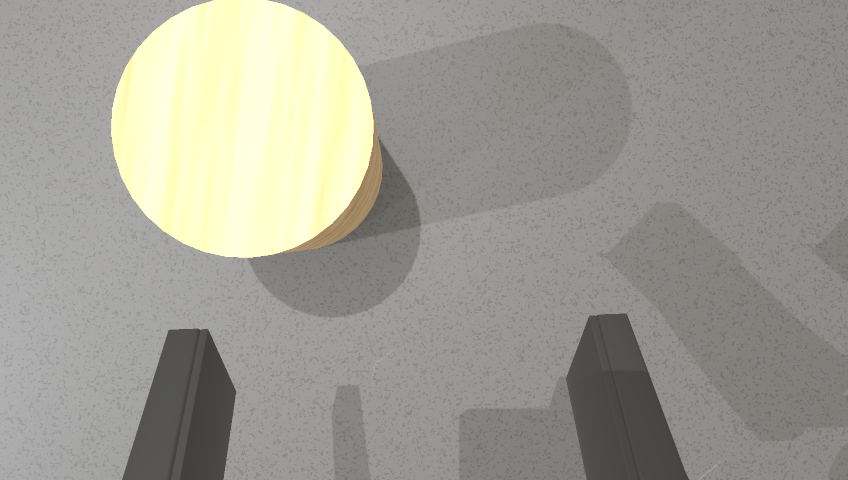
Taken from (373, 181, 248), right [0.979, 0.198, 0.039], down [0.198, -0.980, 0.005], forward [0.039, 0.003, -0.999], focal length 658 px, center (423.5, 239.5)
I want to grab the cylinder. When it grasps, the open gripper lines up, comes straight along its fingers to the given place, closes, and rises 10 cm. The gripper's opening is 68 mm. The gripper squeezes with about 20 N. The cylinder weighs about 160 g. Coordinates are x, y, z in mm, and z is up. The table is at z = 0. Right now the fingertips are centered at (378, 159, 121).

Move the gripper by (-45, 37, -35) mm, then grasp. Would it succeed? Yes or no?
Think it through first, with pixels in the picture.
Open fingertips: (106, 148) and (387, 141)
Their height above the table: 86 mm
Way in: clear.
The fingers overlap it by 19 mm from their tips.
Width at the pads: 61 mm
Once gripped, the pads press on it about 5° from head-on.
Weight: about 160 g
Center of mass: (277, 151)
The pads can hold that.
Answer: Yes

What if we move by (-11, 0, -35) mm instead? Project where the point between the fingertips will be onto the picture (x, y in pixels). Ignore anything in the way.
(357, 320)

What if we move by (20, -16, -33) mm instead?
(469, 411)

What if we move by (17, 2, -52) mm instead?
(462, 325)

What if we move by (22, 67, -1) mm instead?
(581, 39)

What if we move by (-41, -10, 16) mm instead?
(146, 381)
